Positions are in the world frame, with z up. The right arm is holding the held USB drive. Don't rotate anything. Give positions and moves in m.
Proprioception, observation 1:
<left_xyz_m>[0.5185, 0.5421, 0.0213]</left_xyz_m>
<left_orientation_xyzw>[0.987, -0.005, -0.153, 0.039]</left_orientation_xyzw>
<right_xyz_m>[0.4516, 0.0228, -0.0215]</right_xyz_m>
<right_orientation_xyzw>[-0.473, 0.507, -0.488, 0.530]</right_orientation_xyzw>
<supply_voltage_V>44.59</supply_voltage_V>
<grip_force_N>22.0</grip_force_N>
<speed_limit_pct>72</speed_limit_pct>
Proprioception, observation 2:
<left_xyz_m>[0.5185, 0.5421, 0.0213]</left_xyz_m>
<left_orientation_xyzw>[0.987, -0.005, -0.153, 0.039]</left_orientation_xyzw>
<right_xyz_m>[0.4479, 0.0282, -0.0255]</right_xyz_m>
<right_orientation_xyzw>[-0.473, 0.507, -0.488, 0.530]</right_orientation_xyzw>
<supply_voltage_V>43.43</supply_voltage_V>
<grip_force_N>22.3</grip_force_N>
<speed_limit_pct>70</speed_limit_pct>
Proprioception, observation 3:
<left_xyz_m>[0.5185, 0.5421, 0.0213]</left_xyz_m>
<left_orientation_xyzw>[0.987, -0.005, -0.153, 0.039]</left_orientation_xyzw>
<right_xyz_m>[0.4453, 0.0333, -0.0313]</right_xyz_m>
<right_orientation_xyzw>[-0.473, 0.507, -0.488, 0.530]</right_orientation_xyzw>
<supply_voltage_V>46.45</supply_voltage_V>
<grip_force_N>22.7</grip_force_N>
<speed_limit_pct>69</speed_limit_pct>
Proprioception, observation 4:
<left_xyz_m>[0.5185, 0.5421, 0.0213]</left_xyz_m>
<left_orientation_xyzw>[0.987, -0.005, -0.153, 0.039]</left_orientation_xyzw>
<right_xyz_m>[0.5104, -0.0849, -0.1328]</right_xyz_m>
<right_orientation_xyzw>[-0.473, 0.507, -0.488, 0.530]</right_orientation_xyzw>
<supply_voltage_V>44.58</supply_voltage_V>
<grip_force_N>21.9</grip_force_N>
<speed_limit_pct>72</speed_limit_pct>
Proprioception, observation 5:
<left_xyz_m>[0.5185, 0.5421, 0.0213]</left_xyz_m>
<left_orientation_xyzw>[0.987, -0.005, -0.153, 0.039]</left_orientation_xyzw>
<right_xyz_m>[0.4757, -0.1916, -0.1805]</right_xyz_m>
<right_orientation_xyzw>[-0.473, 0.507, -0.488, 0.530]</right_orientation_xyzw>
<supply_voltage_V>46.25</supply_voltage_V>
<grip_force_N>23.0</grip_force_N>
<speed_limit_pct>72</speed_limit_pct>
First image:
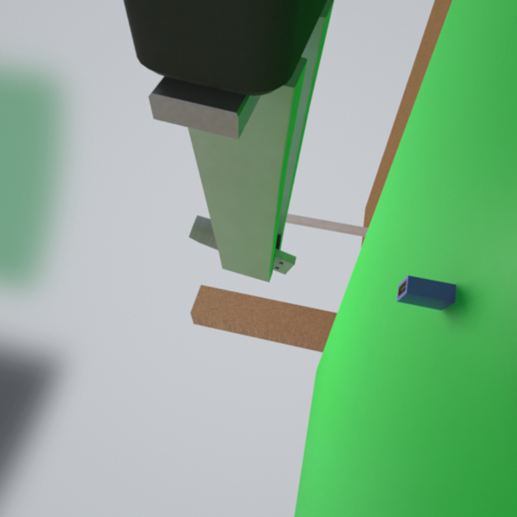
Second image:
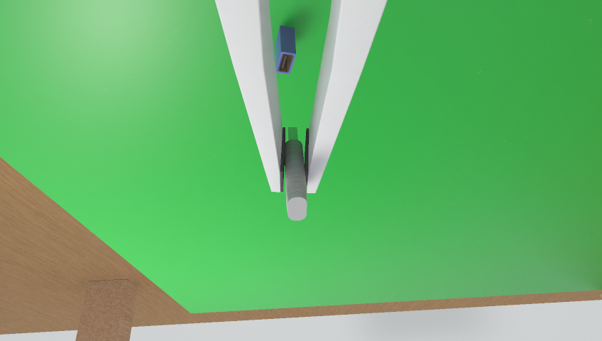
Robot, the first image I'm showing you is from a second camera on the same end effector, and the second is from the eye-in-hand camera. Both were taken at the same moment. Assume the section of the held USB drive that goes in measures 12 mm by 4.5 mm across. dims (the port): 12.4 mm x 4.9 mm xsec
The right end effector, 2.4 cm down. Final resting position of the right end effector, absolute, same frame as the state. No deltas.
[0.4757, -0.1916, -0.2045]
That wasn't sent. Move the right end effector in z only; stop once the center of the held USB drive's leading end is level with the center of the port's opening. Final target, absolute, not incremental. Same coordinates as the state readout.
[0.4757, -0.1916, -0.2343]
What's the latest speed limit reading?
72%
